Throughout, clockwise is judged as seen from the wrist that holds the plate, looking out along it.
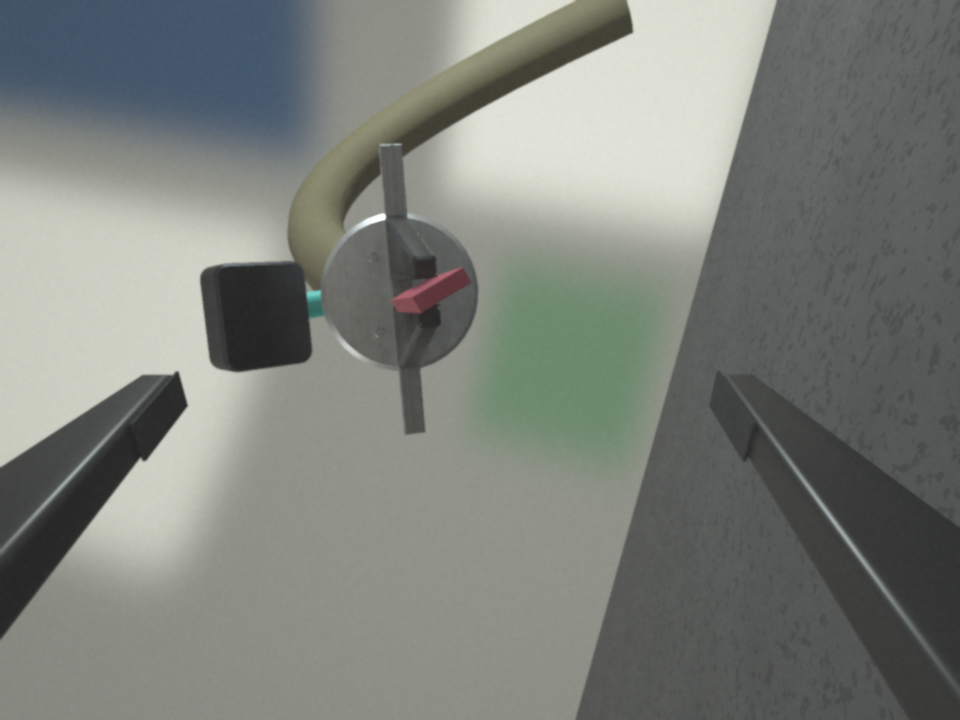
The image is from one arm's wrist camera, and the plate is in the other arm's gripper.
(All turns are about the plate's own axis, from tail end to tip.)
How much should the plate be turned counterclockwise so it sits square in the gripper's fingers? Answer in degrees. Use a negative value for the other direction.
26
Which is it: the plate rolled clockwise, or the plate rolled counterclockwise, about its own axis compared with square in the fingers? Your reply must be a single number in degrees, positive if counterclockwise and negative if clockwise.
-26
